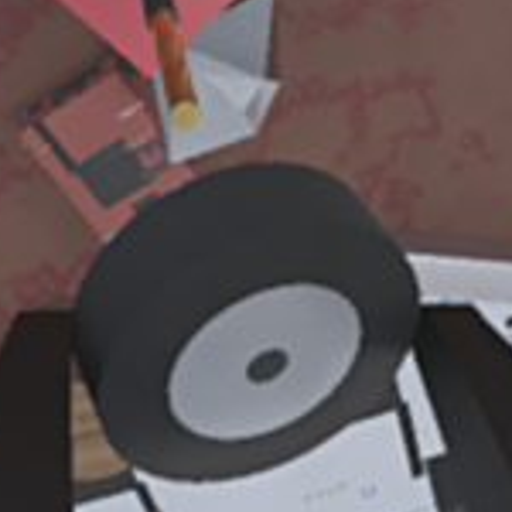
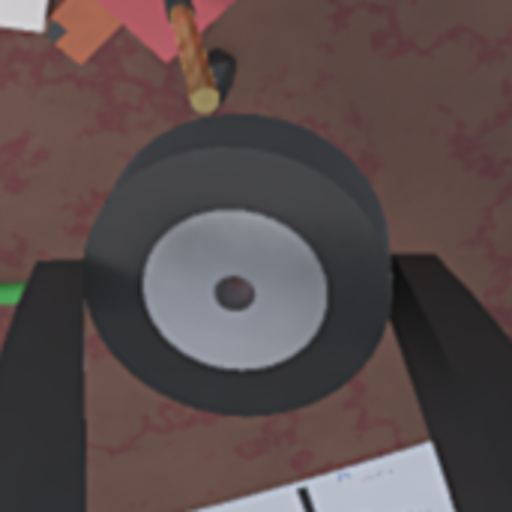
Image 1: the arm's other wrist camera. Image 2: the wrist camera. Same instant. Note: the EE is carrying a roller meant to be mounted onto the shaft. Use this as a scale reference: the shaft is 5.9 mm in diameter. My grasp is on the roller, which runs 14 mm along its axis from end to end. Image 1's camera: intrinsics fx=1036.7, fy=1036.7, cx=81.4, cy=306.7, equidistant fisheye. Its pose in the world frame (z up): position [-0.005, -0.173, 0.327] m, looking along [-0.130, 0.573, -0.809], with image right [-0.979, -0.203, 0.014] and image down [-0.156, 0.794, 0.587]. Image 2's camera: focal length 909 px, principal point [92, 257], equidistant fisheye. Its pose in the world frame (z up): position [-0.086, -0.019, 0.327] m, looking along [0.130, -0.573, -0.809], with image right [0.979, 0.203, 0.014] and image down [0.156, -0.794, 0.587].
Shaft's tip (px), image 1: [185, 117]
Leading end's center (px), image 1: [227, 297]
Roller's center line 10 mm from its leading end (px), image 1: [255, 345]
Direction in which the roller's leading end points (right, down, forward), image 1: [-0.28, -0.64, 0.72]
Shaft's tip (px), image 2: [205, 100]
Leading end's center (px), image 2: [244, 248]
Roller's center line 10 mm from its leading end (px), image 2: [237, 279]
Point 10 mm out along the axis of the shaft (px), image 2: [211, 121]
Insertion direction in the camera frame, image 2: [-0.01, -0.59, 0.81]
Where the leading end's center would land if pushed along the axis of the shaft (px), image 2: [203, 95]
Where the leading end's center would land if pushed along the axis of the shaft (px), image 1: [187, 122]
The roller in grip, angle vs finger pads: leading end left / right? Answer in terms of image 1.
Left
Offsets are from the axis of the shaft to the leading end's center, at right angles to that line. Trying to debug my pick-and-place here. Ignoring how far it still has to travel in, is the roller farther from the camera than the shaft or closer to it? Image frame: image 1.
Farther
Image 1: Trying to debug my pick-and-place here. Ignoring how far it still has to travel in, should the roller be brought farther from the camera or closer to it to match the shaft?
Closer
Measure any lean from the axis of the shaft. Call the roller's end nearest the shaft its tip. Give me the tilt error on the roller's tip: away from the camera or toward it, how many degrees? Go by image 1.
Toward the camera, 9.6°
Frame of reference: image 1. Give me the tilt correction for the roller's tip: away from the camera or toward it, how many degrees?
Away from the camera, 9.6°
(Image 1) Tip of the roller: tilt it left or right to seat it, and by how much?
Right by 13.2°
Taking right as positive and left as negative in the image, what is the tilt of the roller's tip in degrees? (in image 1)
-13.2°
